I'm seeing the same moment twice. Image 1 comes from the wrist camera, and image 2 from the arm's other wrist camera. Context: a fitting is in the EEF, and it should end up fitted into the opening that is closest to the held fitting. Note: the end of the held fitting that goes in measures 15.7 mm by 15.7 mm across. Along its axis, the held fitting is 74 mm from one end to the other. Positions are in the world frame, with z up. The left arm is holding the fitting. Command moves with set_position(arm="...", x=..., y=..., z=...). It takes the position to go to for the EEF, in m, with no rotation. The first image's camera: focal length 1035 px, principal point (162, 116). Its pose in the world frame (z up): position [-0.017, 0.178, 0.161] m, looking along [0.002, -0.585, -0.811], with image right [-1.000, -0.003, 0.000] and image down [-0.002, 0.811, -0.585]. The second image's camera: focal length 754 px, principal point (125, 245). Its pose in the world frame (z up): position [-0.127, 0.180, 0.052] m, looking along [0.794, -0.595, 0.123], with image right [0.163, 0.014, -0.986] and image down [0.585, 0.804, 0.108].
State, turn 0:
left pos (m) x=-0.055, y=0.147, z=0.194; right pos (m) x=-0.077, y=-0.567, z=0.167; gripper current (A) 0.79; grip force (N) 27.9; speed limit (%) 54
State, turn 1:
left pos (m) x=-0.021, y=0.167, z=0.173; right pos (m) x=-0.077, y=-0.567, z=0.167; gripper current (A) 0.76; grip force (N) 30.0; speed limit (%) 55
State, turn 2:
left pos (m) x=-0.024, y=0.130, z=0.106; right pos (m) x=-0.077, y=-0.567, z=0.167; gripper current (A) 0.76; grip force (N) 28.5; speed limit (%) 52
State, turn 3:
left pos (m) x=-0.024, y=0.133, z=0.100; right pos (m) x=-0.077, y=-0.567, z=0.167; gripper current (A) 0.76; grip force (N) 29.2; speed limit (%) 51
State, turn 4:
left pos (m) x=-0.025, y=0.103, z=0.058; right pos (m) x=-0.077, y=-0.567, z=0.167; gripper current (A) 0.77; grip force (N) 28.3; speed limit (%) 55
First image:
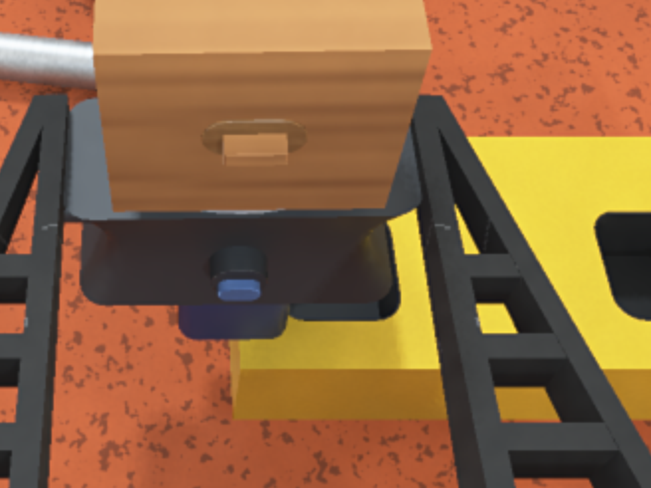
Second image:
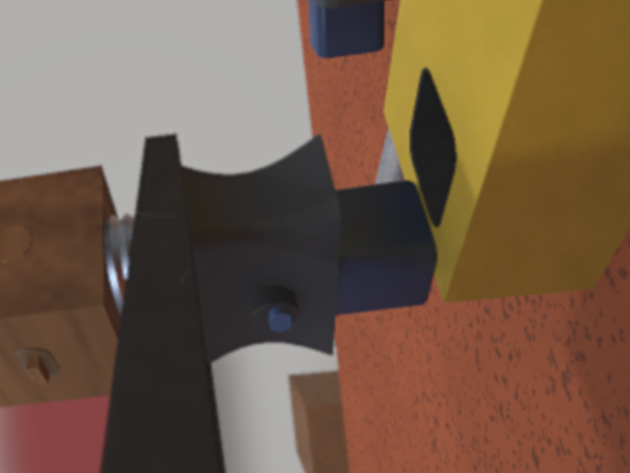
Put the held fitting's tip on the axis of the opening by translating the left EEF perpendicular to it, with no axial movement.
set_position(arm="left", x=-0.041, y=0.098, z=0.058)

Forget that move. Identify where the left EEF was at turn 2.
x=-0.024, y=0.130, z=0.106

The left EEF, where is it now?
x=-0.025, y=0.103, z=0.058
